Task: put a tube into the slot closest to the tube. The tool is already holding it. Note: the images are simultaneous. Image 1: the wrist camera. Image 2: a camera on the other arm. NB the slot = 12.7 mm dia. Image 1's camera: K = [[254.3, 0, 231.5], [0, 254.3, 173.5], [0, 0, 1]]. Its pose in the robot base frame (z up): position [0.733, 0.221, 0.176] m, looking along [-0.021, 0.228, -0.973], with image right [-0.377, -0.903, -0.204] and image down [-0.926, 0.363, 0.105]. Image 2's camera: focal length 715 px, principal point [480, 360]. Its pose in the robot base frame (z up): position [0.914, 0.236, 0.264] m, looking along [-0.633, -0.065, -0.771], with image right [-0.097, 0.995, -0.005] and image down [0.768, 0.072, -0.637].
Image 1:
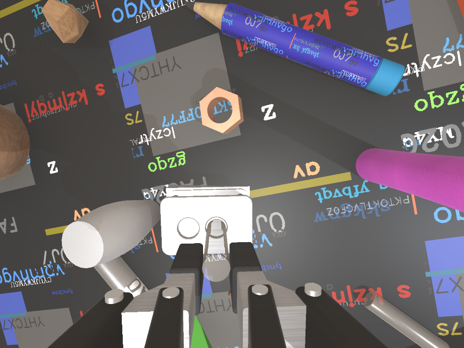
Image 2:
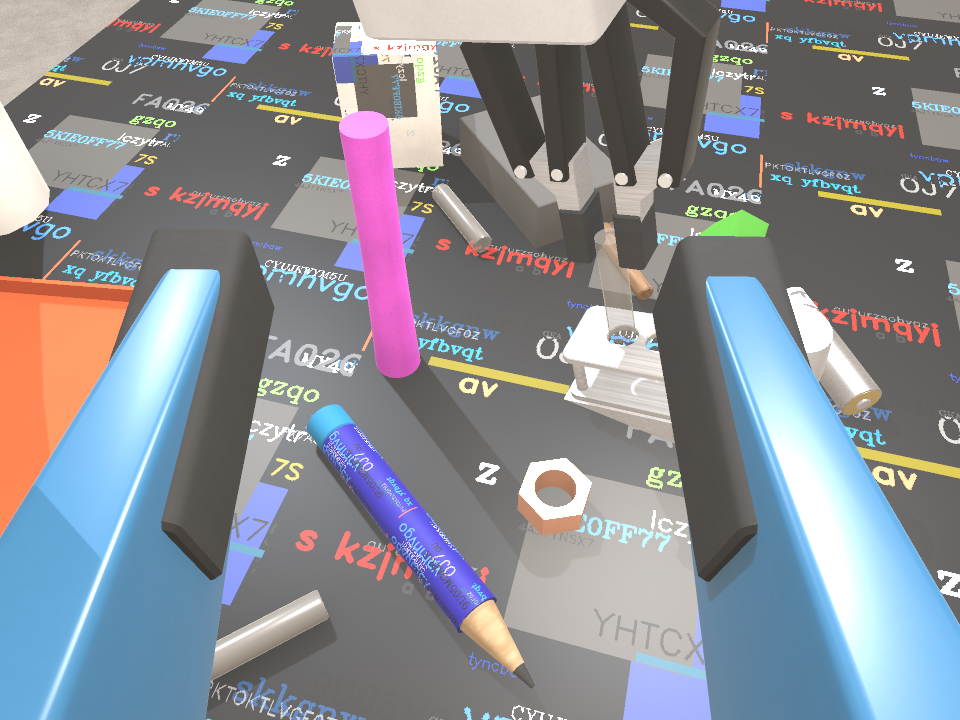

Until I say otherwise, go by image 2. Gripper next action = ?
It's lined up and straight, so slide it straight in.
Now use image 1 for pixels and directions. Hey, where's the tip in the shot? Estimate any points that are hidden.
[216, 227]
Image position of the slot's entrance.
[216, 227]
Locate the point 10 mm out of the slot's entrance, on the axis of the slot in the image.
[216, 233]
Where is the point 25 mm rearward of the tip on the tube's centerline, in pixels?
[216, 243]
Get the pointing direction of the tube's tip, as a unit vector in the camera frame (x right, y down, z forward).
[-0.06, -0.10, 0.99]
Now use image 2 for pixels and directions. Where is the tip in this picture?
[622, 335]
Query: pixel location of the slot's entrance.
[622, 335]
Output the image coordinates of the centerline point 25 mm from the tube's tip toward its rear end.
[616, 290]
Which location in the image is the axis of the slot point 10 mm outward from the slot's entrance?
[620, 318]
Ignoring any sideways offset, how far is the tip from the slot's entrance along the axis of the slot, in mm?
0 mm
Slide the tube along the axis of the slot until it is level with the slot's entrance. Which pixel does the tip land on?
[622, 335]
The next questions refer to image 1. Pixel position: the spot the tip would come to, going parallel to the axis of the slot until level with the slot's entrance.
[216, 227]
